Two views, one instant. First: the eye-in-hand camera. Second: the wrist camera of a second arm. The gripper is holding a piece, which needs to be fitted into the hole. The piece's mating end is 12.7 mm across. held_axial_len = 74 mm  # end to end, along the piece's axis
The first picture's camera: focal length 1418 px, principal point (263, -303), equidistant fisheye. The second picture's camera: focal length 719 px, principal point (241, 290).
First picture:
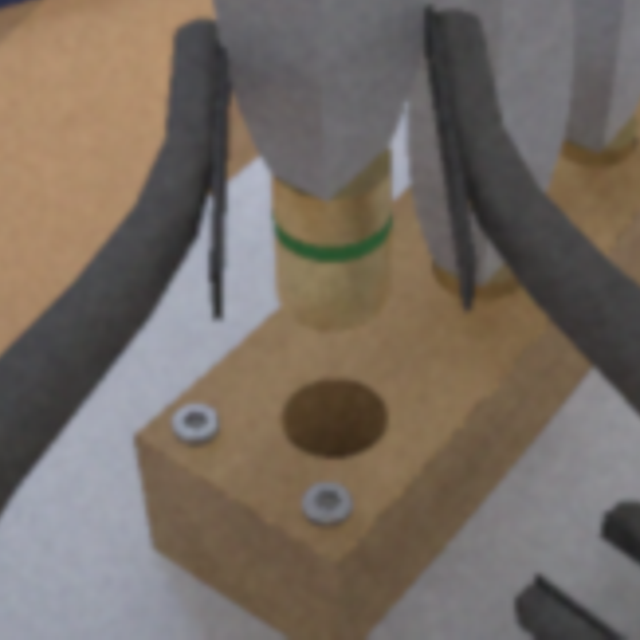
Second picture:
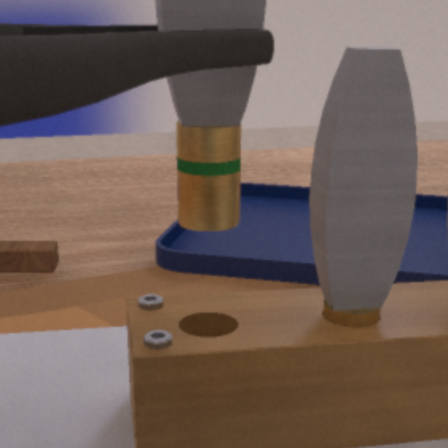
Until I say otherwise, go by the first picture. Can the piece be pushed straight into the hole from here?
Yes. It's lined up and straight, so push it straight in.
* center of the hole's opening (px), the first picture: (334, 417)
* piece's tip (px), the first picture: (333, 292)
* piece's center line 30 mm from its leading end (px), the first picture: (330, 84)
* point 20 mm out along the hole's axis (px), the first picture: (333, 310)
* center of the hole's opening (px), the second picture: (208, 324)
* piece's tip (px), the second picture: (208, 222)
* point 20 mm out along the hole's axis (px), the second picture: (208, 236)
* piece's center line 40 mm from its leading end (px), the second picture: (208, 14)
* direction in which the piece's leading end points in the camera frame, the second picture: [-0.02, 0.93, 0.37]
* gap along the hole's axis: 22.9 mm
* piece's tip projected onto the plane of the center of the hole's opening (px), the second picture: (208, 324)
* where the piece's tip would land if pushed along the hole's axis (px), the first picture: (334, 417)
